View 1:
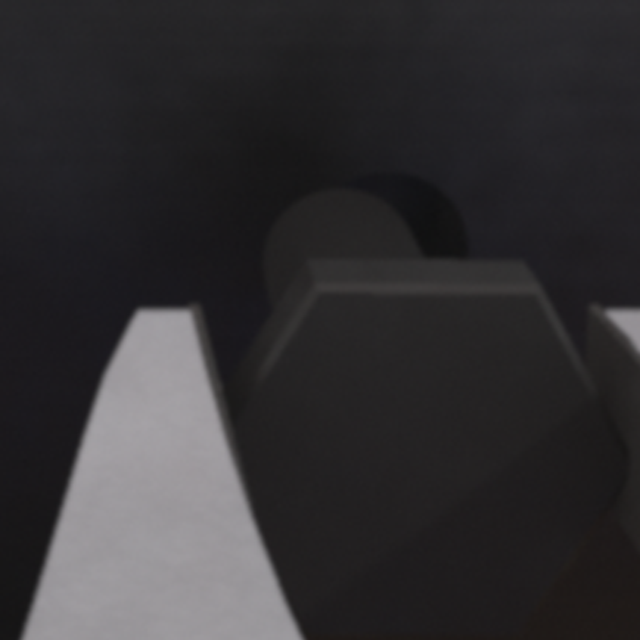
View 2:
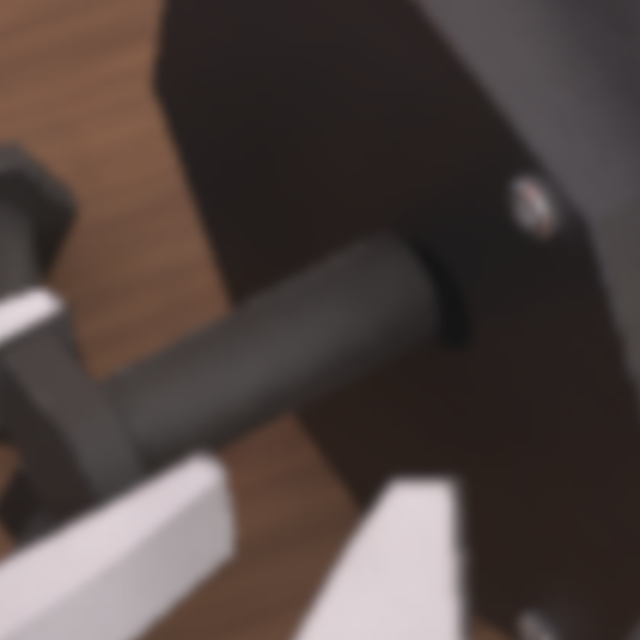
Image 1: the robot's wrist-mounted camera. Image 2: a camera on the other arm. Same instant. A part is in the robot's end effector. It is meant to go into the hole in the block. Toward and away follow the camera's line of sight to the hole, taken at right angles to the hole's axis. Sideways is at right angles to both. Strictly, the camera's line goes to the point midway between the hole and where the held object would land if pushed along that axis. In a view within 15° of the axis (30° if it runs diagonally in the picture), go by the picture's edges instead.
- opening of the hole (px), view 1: [386, 250]
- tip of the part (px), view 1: [339, 262]
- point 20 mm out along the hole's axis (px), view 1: [424, 319]
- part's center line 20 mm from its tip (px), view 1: [367, 333]
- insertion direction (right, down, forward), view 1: [0.01, -0.23, 0.97]
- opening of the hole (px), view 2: [434, 296]
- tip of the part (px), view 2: [404, 284]
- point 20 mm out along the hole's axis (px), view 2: [295, 373]
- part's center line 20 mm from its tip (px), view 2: [264, 359]
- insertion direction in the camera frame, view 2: [0.80, -0.45, 0.40]
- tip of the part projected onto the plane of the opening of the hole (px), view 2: [412, 280]
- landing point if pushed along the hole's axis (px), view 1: [337, 258]
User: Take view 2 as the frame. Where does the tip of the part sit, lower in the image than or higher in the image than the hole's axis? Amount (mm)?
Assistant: higher, 2.9 mm
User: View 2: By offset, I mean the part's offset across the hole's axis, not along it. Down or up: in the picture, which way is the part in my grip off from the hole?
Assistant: up
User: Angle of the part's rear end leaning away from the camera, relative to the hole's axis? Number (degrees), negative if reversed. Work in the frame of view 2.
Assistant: 1
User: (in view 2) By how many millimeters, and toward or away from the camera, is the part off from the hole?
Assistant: 3.5 mm away from the camera.
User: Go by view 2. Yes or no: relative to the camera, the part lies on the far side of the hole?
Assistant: Yes
